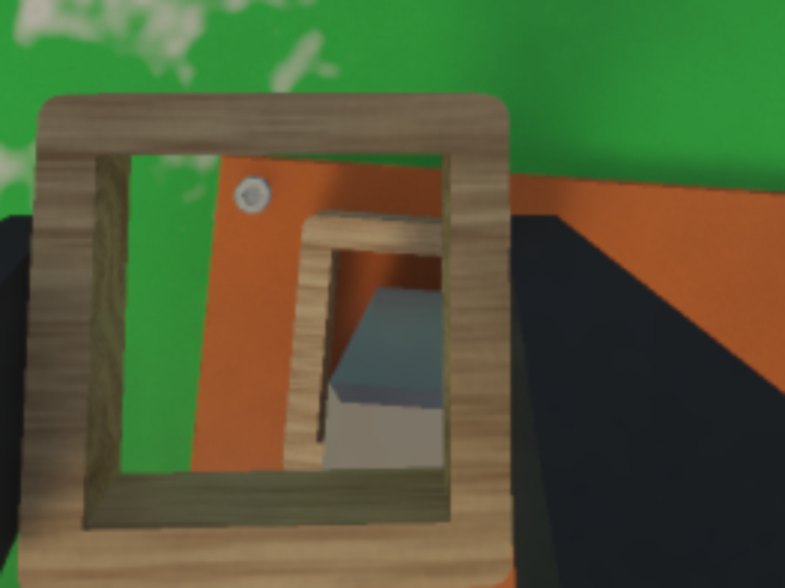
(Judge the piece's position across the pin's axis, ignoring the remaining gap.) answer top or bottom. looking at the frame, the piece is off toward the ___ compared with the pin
top

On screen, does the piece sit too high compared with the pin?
Yes

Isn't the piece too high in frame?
Yes

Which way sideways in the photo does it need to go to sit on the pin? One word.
right

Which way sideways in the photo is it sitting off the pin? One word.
left

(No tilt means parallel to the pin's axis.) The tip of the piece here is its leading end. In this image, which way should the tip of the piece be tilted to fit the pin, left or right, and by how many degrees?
Right, 3.8 degrees

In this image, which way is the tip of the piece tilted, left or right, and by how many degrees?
Left, 3.8 degrees

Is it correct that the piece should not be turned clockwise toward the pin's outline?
No

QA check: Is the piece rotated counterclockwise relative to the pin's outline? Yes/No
Yes

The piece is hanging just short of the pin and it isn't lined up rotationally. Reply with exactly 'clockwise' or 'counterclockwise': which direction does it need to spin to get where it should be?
clockwise

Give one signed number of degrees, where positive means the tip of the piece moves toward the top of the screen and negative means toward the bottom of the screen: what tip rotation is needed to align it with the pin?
-2.4

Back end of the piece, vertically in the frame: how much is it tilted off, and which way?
2.4°, down
